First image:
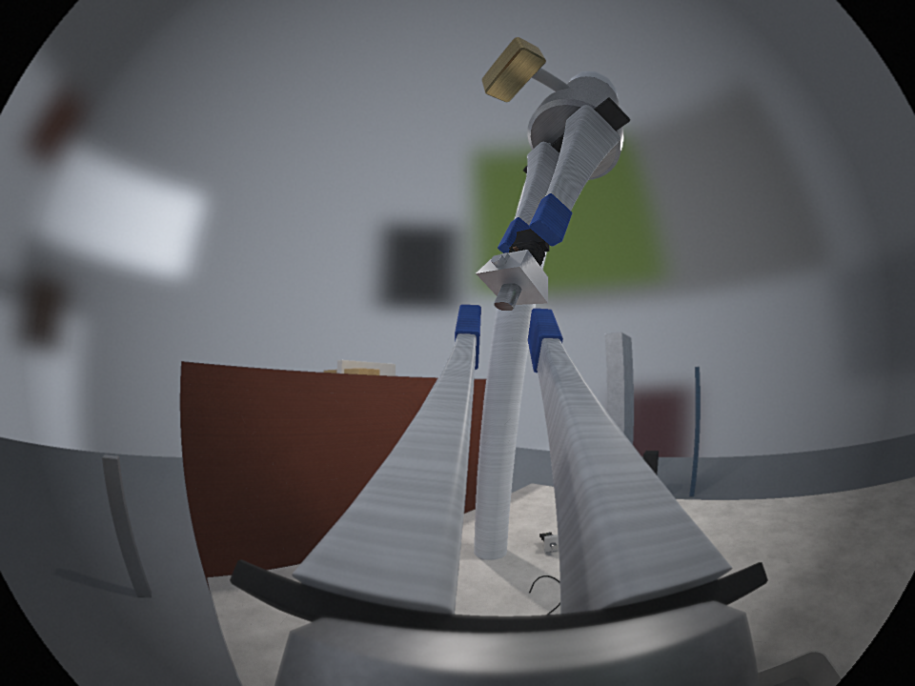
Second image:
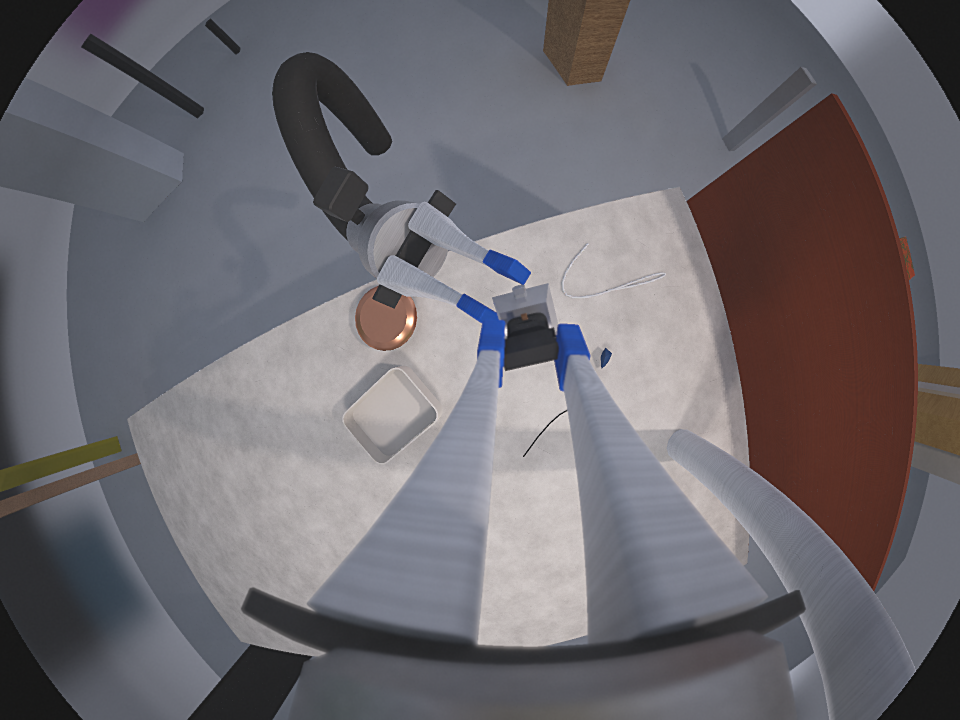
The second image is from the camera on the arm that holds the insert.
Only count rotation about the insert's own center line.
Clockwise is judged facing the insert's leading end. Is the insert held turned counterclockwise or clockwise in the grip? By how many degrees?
18.3 degrees clockwise
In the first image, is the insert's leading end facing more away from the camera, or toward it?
Toward
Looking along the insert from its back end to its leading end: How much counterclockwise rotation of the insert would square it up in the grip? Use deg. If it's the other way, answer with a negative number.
-18.3
